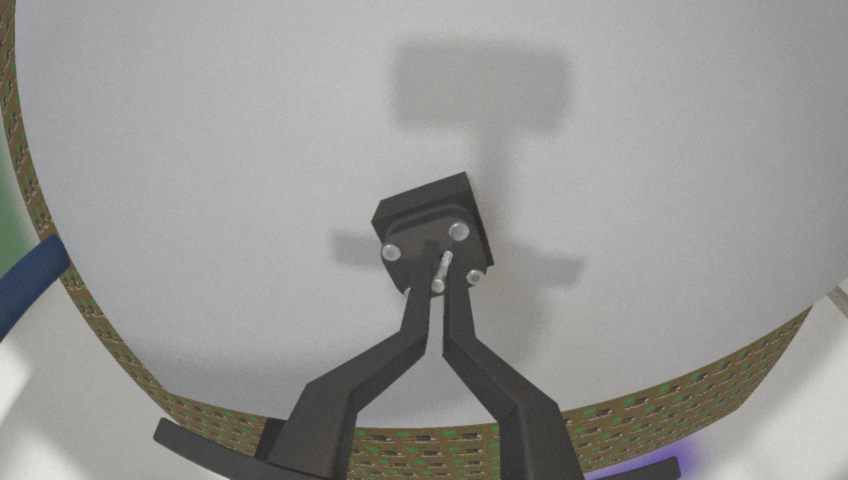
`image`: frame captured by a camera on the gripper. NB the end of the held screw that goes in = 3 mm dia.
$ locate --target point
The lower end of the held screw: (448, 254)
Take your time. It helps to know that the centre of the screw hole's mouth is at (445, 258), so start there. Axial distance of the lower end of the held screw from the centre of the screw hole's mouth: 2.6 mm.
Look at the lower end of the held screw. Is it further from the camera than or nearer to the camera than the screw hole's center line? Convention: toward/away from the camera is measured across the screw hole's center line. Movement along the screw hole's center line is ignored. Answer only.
nearer
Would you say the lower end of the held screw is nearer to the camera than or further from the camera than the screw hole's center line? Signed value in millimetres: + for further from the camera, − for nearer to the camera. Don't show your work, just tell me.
-3
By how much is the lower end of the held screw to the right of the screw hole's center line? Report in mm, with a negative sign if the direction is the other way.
1
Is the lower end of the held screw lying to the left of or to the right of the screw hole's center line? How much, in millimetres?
right, 1 mm
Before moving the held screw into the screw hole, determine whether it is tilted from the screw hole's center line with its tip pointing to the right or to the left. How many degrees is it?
right, 11°
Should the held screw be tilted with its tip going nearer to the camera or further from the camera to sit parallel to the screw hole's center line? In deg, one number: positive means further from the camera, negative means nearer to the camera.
-2
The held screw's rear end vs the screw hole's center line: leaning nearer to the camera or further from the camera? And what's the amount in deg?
nearer, 2°
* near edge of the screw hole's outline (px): (444, 253)
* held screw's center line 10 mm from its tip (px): (442, 270)
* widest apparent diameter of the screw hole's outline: 11 px
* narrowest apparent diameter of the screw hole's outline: 10 px
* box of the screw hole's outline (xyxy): [439, 253, 450, 262]
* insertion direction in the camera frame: [0.05, -0.50, 0.87]
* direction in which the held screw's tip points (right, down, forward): [0.24, -0.46, 0.85]
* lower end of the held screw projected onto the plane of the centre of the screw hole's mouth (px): (448, 250)
